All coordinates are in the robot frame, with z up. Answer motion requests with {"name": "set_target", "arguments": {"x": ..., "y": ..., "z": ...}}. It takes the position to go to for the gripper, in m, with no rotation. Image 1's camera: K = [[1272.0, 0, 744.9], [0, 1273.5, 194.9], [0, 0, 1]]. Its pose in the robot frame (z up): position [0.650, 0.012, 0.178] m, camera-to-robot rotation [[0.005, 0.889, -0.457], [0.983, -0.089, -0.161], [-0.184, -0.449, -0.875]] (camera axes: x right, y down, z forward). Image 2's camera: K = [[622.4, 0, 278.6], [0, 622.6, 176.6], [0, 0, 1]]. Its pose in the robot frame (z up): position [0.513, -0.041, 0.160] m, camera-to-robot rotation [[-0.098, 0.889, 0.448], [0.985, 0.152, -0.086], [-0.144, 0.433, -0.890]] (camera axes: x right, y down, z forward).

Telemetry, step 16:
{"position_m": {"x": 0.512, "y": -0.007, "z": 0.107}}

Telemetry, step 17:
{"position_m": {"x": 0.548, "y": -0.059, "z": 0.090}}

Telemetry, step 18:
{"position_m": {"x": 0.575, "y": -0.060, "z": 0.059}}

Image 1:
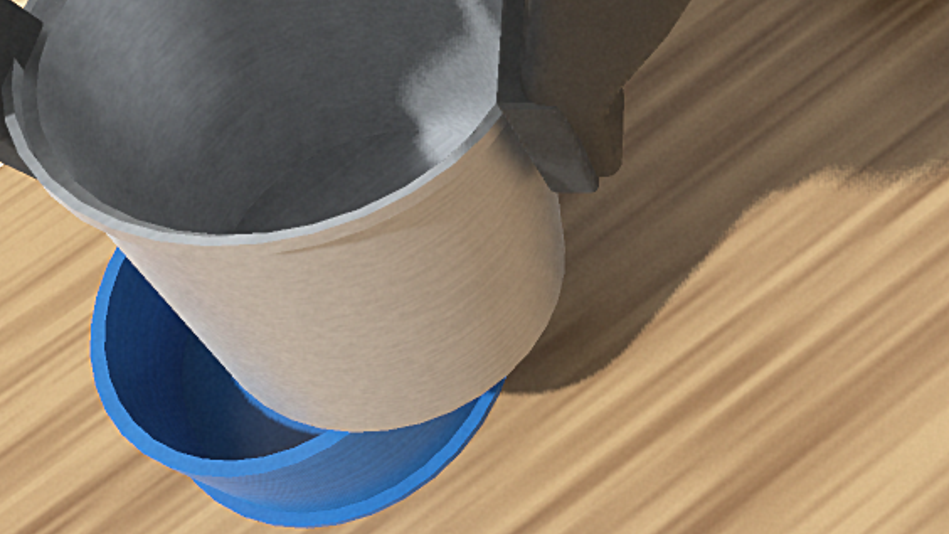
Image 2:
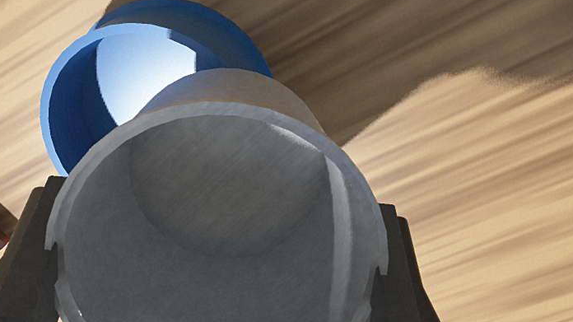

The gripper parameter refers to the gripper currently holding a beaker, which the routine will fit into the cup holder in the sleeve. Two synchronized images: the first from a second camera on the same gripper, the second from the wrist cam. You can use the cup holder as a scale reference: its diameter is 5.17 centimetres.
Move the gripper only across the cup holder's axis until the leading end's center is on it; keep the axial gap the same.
{"name": "set_target", "arguments": {"x": 0.573, "y": -0.082, "z": 0.059}}
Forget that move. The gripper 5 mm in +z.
{"name": "set_target", "arguments": {"x": 0.575, "y": -0.060, "z": 0.064}}
